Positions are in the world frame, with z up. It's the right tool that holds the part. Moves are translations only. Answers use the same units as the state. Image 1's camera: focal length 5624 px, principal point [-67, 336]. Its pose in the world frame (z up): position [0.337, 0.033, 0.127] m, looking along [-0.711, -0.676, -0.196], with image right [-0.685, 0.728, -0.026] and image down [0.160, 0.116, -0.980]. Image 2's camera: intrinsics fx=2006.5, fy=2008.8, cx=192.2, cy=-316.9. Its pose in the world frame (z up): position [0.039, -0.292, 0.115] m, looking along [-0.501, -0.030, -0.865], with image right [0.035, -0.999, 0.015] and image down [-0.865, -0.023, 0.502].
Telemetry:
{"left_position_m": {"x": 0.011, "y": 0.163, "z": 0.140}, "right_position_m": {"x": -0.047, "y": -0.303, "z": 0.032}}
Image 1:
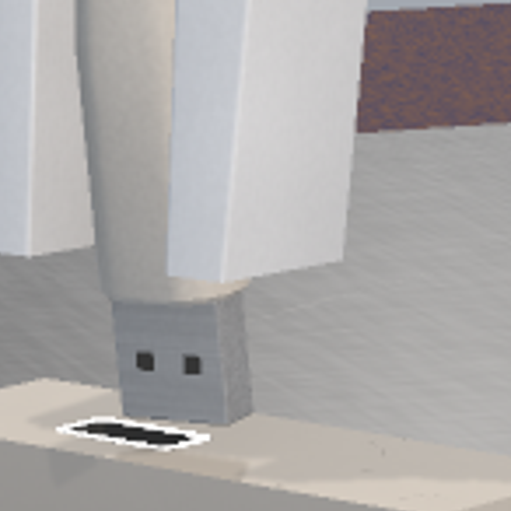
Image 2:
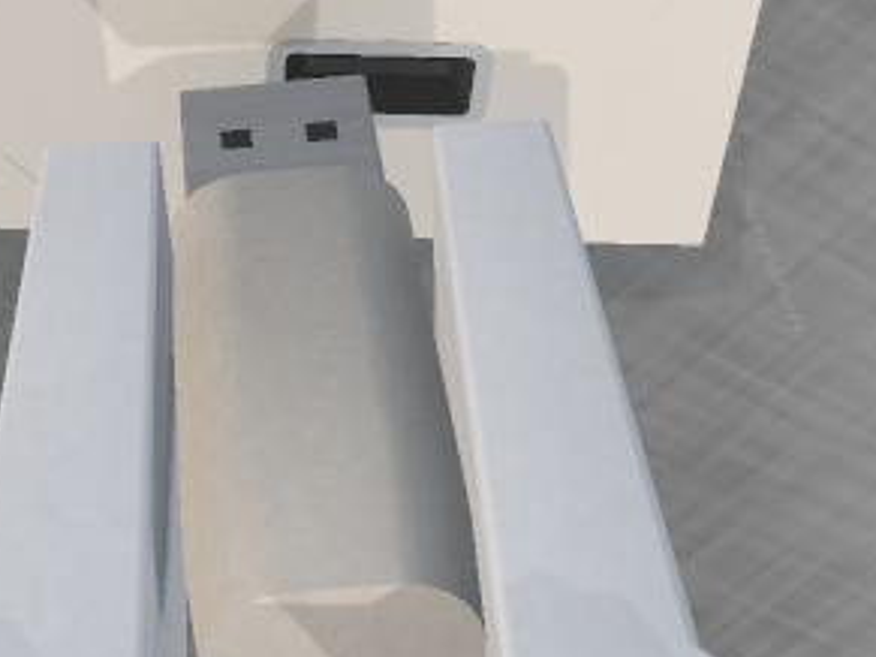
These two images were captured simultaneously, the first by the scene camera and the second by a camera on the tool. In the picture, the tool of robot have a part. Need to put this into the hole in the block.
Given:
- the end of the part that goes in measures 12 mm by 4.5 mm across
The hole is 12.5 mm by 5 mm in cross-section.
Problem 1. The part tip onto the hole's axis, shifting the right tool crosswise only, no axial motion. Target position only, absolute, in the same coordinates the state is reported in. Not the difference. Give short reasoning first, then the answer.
Now at {"x": -0.047, "y": -0.303, "z": 0.032}
Move by {"x": 0.000, "y": -0.007, "z": 0.000}
x: -0.047 + 0.000 = -0.047
y: -0.303 - 0.007 = -0.310
z: 0.032 + 0.000 = 0.032
Answer: {"x": -0.047, "y": -0.310, "z": 0.032}
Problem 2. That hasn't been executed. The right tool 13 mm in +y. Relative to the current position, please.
{"x": 0.000, "y": 0.013, "z": 0.000}
